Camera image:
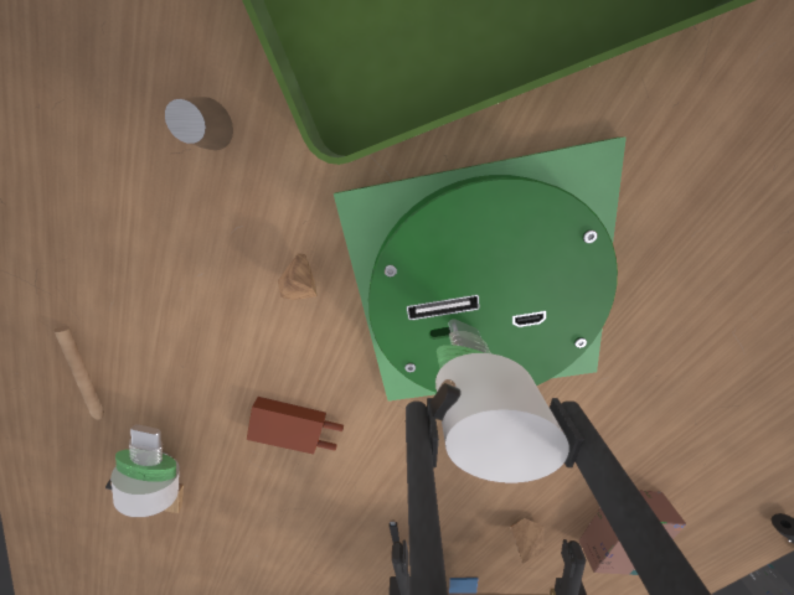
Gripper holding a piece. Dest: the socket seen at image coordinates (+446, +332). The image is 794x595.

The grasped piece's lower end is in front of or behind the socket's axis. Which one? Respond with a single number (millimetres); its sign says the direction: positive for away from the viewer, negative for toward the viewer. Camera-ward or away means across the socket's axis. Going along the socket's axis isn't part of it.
-1
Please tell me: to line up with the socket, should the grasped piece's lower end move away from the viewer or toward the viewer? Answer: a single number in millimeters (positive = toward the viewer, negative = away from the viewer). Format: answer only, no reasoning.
-1
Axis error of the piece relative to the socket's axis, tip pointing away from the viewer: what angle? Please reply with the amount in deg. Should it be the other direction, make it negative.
0.0
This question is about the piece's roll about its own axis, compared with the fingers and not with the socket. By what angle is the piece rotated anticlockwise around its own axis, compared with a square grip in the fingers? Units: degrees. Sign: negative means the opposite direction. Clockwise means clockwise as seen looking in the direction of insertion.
-25.1
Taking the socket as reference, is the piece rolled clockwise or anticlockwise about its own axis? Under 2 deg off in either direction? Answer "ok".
Clockwise
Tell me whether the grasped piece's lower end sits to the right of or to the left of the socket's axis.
Right
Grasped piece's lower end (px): (463, 326)
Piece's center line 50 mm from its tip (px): (488, 397)
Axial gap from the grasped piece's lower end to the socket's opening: 2 mm
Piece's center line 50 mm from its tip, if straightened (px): (488, 397)
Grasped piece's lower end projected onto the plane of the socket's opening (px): (462, 325)
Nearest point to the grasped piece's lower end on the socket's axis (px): (446, 334)
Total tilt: 0.0 deg
